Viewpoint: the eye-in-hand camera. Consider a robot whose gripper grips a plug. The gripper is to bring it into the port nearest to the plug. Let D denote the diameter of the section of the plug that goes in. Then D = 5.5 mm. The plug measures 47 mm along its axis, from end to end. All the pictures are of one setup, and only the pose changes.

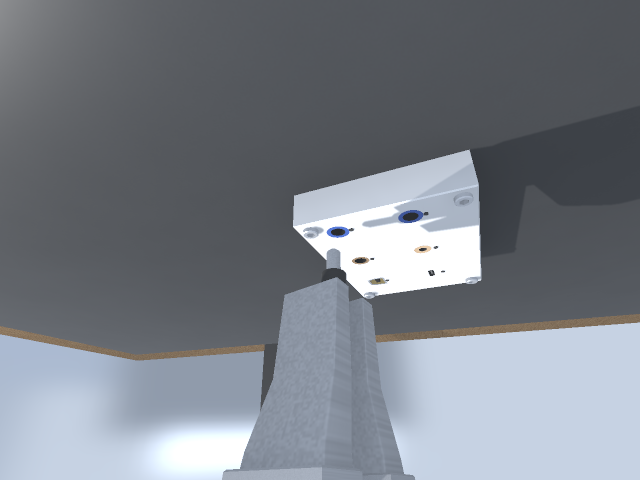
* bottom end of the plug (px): (333, 251)
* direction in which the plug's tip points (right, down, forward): [0.00, -0.80, 0.59]

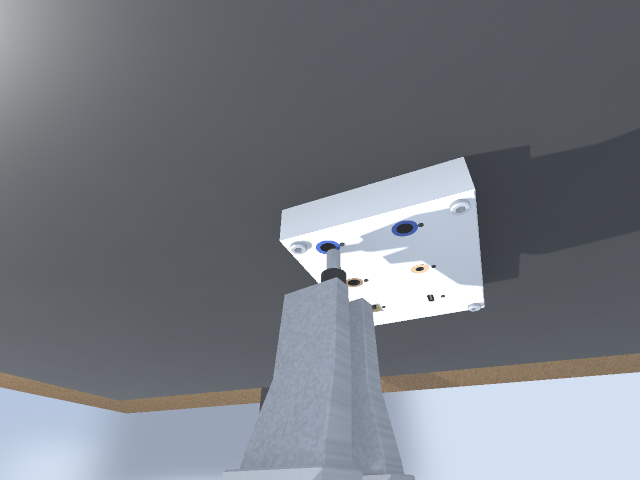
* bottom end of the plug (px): (333, 251)
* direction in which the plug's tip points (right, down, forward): [0.00, -0.80, 0.59]

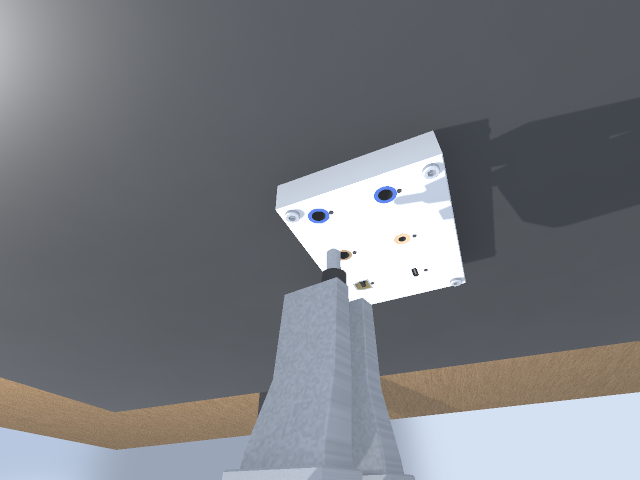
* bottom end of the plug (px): (333, 251)
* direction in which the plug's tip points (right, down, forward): [0.00, -0.80, 0.59]

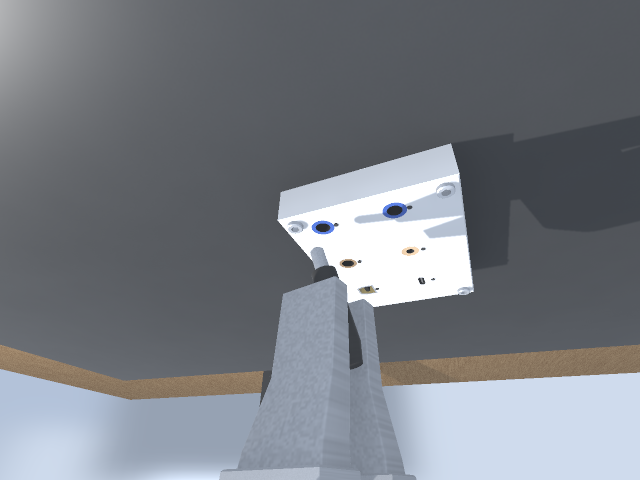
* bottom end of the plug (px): (316, 249)
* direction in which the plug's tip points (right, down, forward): [-0.27, -0.78, 0.56]

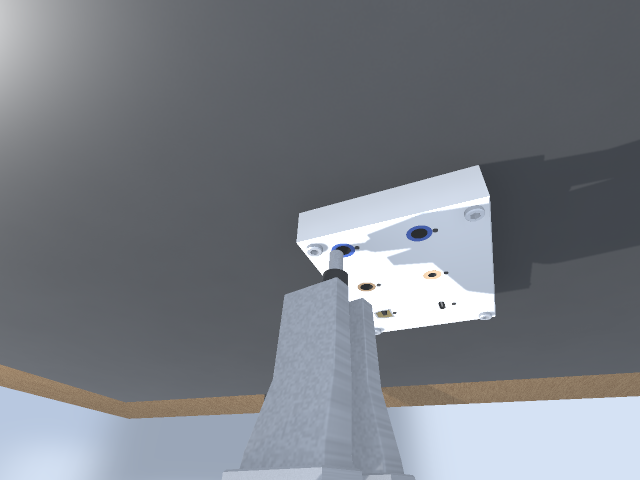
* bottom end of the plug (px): (336, 252)
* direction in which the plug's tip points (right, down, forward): [0.05, -0.80, 0.60]

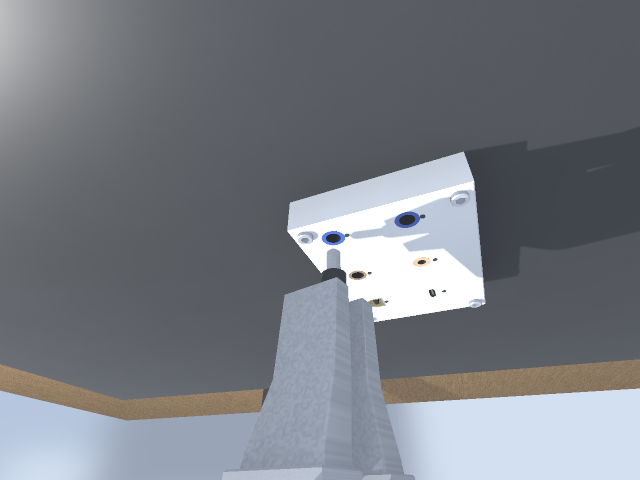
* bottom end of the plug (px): (333, 251)
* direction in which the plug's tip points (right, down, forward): [0.00, -0.80, 0.59]

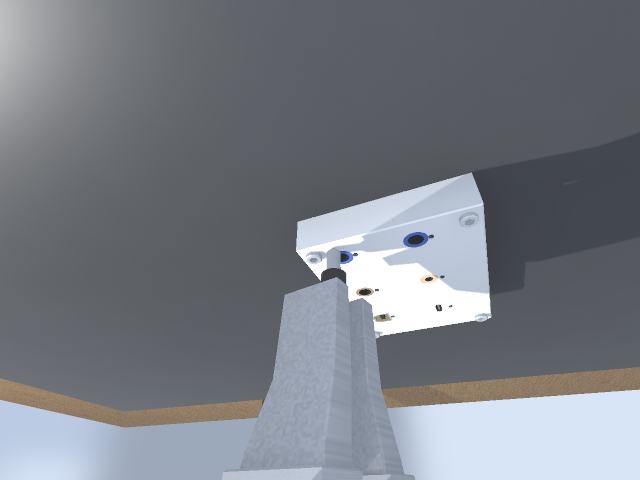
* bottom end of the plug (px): (333, 251)
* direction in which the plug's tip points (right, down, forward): [0.00, -0.80, 0.59]
